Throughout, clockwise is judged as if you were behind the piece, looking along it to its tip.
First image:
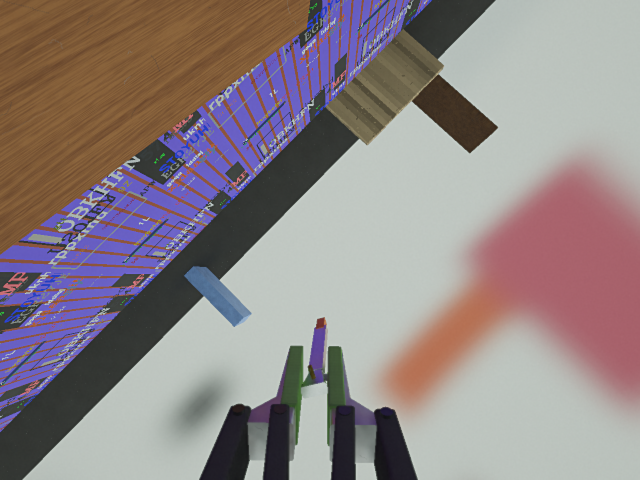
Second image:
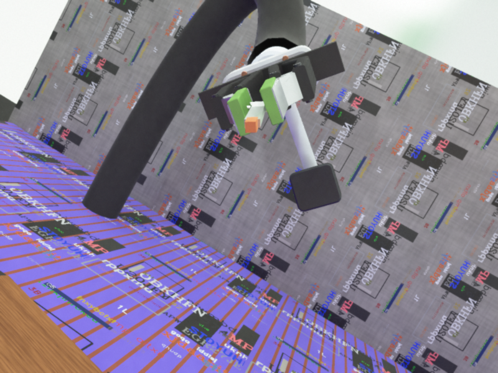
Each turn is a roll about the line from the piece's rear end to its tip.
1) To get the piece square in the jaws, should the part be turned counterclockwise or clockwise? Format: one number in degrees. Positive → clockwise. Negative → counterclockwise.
17.4
